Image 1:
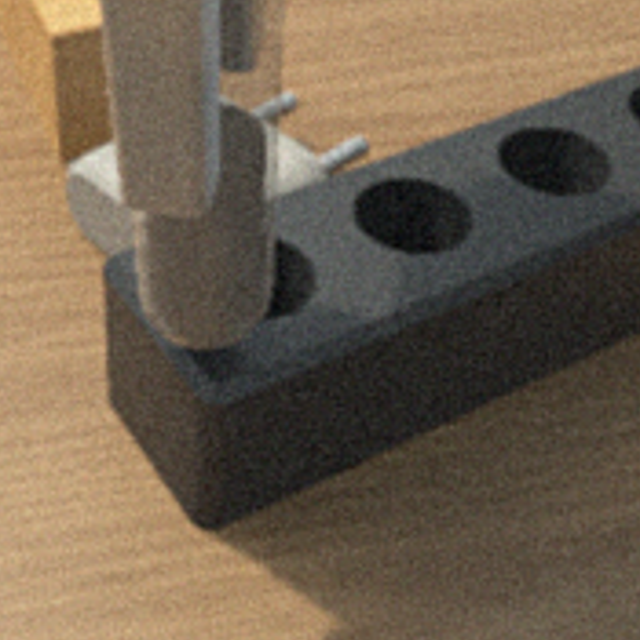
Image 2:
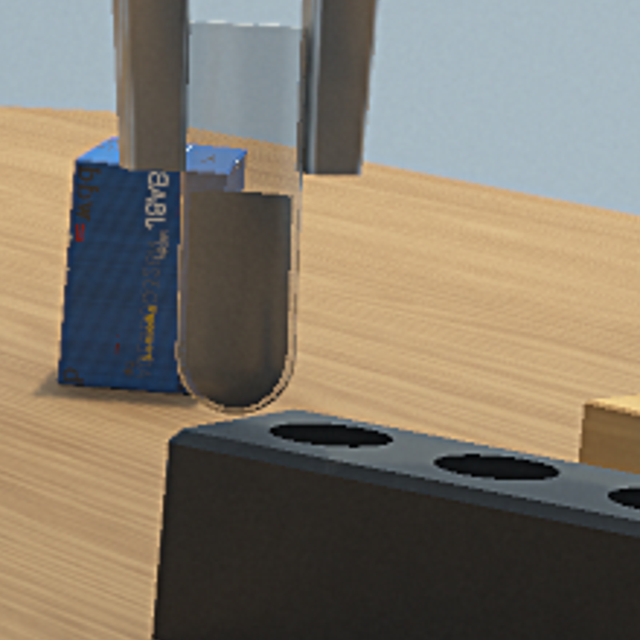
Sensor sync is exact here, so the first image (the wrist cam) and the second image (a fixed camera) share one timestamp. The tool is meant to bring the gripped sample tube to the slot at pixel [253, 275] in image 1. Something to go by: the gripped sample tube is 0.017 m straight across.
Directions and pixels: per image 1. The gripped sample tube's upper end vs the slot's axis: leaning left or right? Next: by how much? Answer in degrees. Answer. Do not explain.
Left, 2°

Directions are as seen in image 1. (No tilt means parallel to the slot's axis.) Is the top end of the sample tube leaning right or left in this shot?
Left.

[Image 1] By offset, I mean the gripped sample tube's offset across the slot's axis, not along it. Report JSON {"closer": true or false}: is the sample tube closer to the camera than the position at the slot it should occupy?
{"closer": true}

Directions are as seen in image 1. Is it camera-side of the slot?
Yes.

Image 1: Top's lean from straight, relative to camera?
2° toward the camera.
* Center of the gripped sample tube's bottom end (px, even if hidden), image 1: [205, 326]
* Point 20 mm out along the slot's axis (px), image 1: [262, 164]
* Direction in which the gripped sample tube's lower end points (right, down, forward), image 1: [0.03, 0.67, 0.74]
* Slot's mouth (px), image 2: [331, 434]
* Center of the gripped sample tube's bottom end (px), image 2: [234, 412]
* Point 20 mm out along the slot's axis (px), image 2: [343, 300]
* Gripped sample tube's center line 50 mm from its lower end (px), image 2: [245, 70]
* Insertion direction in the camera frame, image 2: [-0.11, 0.99, 0.11]
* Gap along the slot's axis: 2 mm
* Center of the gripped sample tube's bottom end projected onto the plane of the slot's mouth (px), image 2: [233, 426]
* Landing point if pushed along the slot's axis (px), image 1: [205, 337]
